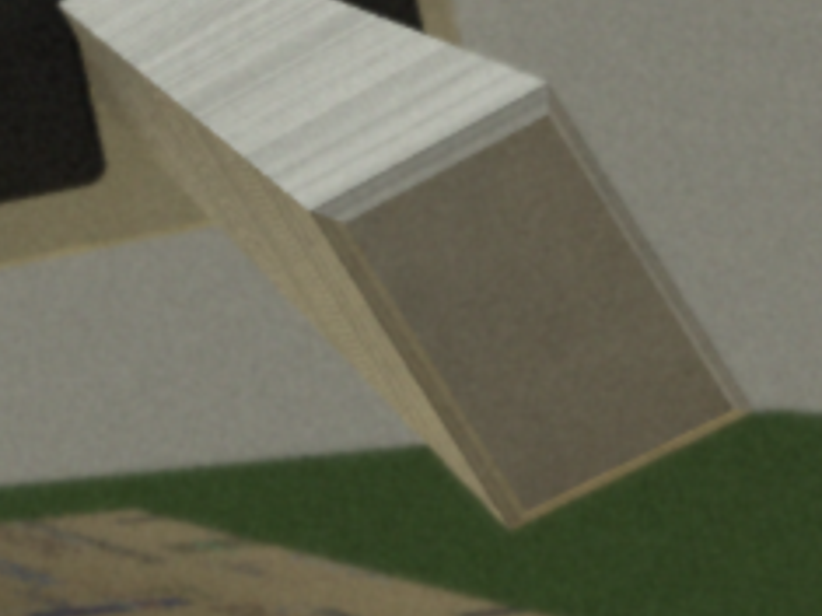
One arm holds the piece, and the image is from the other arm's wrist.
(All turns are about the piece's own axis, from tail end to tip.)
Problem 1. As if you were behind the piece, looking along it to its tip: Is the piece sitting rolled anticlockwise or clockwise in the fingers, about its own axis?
Clockwise

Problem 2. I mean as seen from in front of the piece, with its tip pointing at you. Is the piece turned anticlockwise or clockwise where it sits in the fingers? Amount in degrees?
Anticlockwise, 18.7°

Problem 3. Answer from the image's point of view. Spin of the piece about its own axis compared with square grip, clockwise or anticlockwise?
Anticlockwise

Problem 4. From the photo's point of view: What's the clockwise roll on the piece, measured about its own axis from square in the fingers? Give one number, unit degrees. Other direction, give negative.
-18.7
